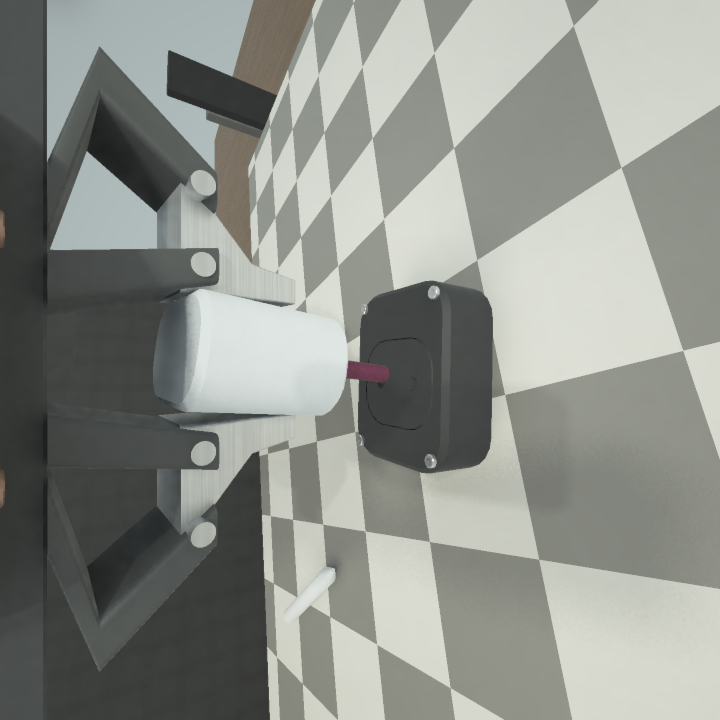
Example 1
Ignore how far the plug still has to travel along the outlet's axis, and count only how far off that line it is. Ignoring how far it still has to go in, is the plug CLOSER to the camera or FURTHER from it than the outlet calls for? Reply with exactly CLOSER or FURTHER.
CLOSER
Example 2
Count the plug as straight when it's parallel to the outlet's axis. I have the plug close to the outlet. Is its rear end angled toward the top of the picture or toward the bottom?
Top
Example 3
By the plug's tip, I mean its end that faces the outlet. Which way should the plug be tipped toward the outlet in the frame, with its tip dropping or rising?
rising
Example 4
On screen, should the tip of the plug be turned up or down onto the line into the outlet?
up
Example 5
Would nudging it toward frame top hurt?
Yes
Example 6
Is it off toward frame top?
Yes
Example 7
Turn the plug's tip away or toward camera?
toward
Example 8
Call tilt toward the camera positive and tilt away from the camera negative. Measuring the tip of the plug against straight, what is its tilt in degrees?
-9°
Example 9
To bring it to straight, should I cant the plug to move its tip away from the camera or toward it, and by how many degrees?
Tip toward the camera, 9°
